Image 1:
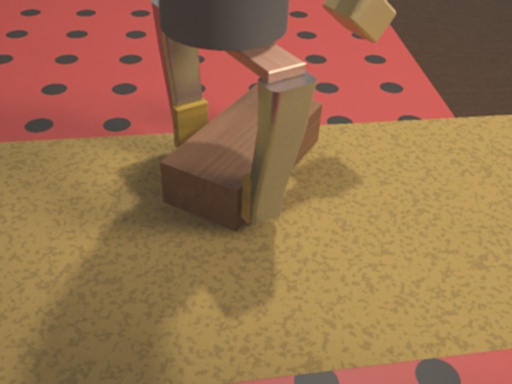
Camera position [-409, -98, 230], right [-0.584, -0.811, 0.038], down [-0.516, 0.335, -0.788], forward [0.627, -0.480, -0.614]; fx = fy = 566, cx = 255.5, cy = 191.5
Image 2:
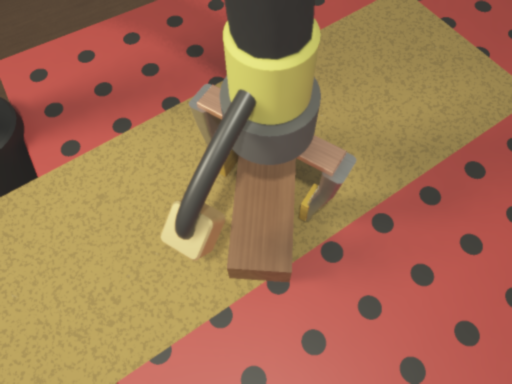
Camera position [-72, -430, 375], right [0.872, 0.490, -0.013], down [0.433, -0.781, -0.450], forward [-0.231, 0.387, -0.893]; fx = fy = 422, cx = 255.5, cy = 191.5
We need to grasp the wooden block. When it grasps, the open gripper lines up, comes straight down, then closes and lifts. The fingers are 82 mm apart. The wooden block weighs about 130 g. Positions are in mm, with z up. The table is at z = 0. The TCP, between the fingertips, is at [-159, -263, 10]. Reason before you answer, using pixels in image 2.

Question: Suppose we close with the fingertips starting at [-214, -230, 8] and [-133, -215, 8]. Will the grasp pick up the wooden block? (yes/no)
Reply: Open fingertips: [236, 141] and [312, 163]
Their height above the table: 8 mm
Way in: clear.
The fingers overlap it by 24 mm from their tips.
They meet a corner or a slope.
That's too steep for friction to hold.
Answer: no
